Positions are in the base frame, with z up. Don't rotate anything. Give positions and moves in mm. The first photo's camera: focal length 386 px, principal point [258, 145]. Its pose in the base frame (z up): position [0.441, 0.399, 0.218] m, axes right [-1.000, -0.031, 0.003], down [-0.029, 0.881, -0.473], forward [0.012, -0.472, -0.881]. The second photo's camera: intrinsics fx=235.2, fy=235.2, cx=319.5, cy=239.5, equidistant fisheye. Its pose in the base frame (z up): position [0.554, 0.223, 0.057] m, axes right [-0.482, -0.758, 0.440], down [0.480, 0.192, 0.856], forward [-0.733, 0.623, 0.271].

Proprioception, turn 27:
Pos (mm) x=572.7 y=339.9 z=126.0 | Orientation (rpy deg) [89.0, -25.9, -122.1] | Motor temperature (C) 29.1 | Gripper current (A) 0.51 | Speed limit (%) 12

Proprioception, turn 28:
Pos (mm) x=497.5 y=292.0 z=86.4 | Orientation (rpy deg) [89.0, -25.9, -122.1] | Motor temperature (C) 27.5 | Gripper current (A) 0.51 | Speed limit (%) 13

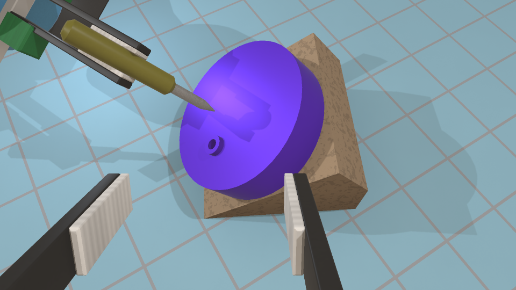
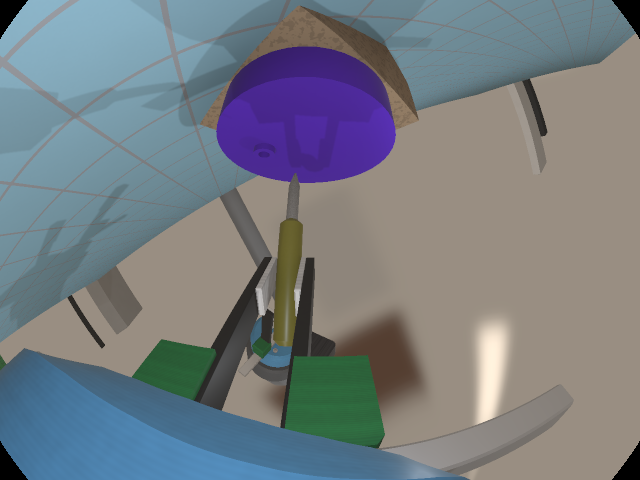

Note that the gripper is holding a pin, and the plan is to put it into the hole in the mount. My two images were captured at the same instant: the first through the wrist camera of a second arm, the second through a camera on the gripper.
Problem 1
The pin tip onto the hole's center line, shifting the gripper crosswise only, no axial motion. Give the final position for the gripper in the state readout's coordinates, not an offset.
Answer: x=506.0 y=303.3 z=78.9

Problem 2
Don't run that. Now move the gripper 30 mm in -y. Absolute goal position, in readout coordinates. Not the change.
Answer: x=497.5 y=262.0 z=86.4

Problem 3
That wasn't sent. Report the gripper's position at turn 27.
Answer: x=572.7 y=339.9 z=126.0
